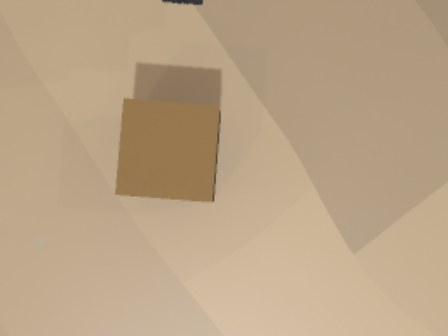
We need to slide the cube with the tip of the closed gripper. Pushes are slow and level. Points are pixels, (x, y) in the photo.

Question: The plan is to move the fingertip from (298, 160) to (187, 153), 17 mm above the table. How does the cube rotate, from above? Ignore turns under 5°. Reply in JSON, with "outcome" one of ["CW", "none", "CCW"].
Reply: {"outcome": "none"}
